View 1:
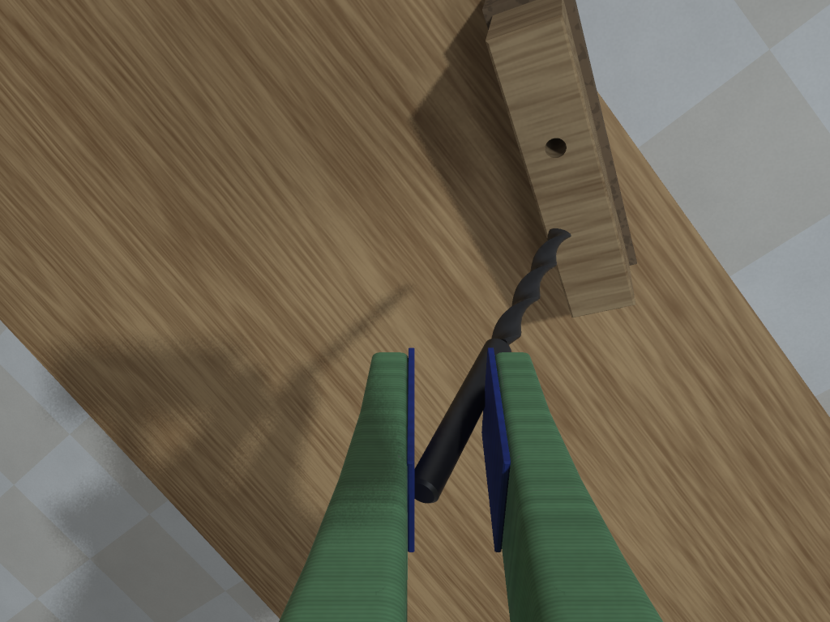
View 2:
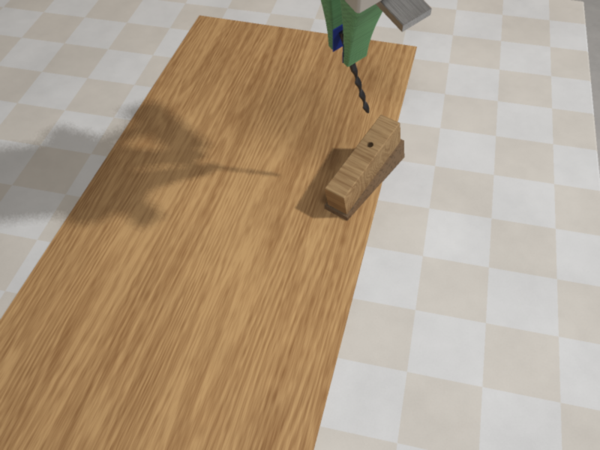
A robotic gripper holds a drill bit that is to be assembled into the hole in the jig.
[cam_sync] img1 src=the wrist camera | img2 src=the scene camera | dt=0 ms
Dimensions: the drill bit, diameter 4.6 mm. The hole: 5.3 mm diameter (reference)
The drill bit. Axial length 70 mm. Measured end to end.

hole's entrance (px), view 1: (555, 148)
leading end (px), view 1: (560, 233)
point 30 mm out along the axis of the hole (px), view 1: (555, 202)
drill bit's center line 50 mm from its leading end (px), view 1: (475, 392)
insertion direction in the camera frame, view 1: [0.16, -0.57, 0.81]
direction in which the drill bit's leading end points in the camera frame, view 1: [0.40, -0.56, 0.72]
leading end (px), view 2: (367, 111)
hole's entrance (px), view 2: (370, 144)
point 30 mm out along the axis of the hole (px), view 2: (368, 121)
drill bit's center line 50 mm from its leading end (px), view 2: (349, 56)
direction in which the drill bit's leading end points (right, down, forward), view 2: [0.31, 0.62, 0.72]
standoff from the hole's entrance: 4.25 cm
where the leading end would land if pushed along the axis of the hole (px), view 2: (370, 145)
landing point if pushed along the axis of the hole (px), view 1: (558, 150)
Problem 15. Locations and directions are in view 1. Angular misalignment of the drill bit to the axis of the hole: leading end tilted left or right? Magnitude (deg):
right, 15°
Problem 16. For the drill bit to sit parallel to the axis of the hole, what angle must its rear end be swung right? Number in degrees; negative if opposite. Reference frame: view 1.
+15
